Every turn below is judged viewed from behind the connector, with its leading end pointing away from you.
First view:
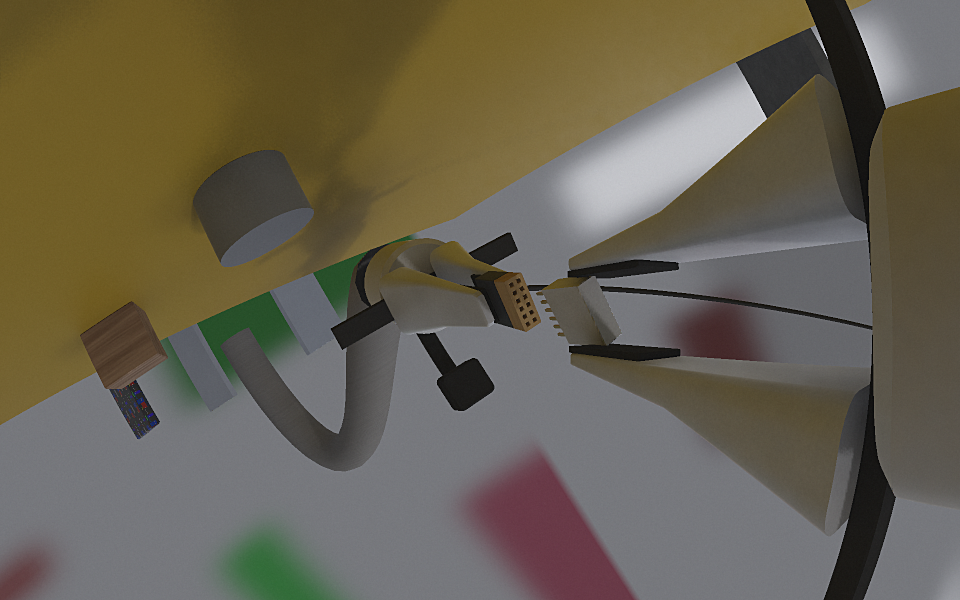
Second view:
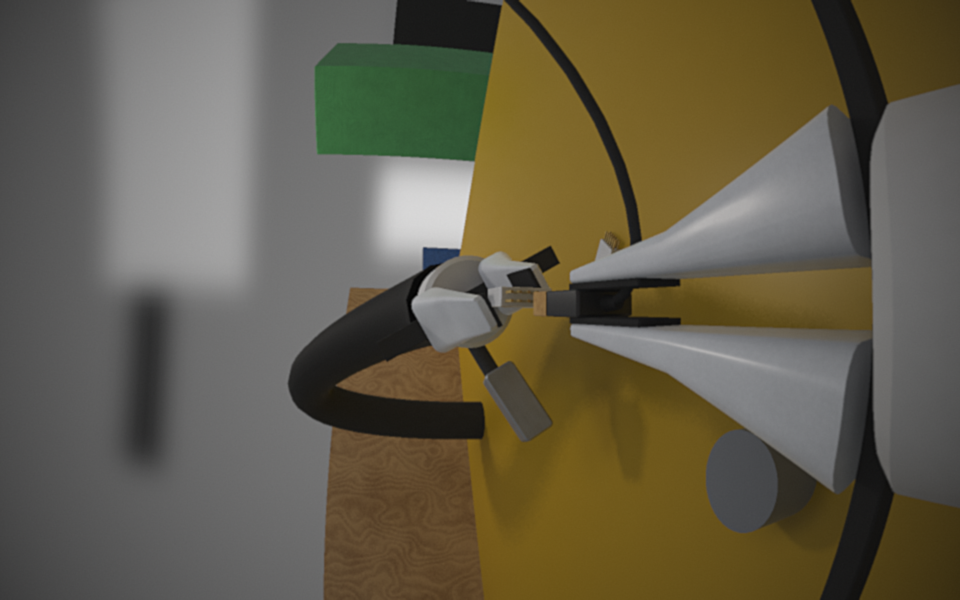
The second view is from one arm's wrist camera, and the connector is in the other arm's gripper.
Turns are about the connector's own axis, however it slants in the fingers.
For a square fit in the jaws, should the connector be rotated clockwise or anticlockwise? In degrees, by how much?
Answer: 30° clockwise
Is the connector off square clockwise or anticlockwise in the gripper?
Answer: Anticlockwise
